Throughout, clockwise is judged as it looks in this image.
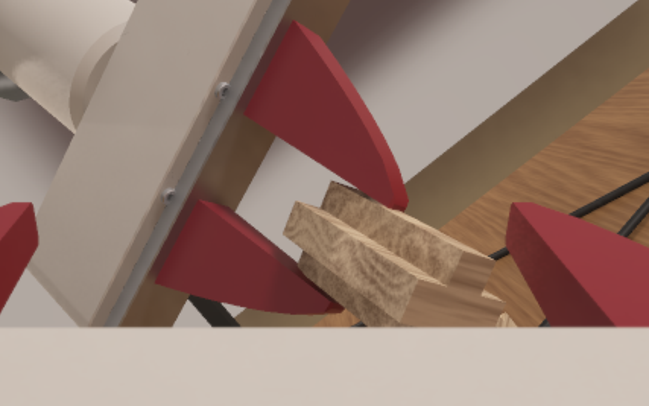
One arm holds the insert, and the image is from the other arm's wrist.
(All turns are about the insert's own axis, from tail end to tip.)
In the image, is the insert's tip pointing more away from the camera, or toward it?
toward
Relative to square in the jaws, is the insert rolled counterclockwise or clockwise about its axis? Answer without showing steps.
counterclockwise
